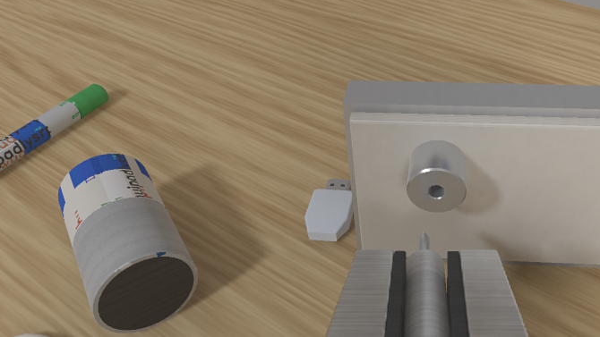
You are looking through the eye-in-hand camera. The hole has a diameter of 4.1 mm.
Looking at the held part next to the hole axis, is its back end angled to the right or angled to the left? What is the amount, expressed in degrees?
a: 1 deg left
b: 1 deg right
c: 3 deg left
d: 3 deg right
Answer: d
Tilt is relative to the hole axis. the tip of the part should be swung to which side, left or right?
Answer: right
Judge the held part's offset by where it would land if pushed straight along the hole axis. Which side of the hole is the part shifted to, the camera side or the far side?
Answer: The far side, 9.0 mm.
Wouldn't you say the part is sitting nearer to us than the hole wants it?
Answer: No
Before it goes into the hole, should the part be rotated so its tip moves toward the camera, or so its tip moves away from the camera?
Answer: It should be rotated so its tip moves toward the camera.
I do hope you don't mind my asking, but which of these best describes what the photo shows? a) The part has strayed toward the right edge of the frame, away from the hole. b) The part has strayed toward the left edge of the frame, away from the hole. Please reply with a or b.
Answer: b
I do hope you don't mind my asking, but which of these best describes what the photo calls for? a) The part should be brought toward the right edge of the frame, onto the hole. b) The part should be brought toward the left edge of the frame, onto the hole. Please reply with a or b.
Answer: a
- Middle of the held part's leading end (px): [423, 232]
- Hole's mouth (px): [436, 192]
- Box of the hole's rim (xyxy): [427, 185, 444, 198]
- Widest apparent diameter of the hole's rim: 17 px
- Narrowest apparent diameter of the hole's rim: 13 px
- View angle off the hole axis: 43 deg
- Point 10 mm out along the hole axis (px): [434, 222]
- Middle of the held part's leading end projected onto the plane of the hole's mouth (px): [424, 218]
